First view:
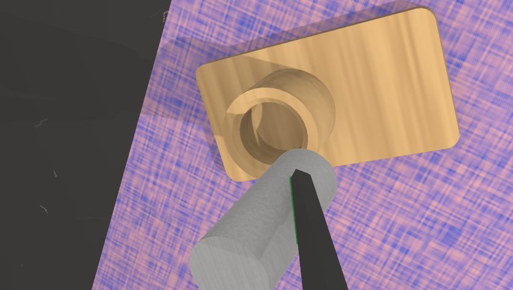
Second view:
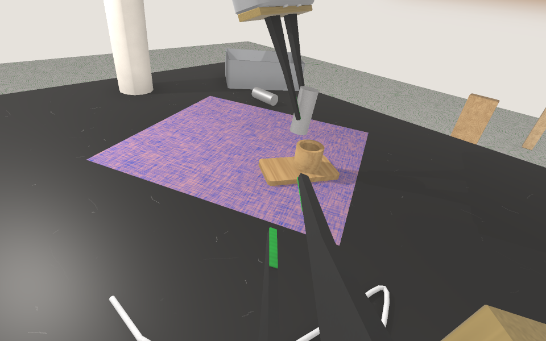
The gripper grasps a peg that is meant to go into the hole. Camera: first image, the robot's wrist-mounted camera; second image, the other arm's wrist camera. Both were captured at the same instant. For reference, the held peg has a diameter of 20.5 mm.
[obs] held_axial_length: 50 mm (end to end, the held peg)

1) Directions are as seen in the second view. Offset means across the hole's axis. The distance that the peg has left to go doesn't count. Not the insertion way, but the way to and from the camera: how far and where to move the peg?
5 mm closer to the camera
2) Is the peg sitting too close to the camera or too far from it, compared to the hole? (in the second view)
Too far
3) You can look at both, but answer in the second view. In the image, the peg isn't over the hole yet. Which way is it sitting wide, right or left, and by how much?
Left, 17 mm
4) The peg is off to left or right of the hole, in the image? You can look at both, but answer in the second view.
Left
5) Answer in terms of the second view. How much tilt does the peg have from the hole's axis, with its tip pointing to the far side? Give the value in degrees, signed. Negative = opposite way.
-5
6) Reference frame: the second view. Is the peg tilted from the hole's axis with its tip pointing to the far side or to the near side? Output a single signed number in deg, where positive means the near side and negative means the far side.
5
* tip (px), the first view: (304, 179)
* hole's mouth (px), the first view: (269, 136)
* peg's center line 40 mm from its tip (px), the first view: (246, 251)
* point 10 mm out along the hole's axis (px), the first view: (259, 146)
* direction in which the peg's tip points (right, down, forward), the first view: [0.43, -0.39, 0.82]
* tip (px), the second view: (298, 131)
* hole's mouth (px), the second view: (310, 145)
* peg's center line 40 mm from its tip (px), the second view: (307, 97)
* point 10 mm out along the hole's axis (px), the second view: (311, 138)
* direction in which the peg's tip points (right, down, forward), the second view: [-0.20, 0.86, 0.47]
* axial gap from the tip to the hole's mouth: 0.013 m
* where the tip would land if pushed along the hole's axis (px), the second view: (296, 141)
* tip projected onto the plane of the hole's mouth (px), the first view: (315, 163)
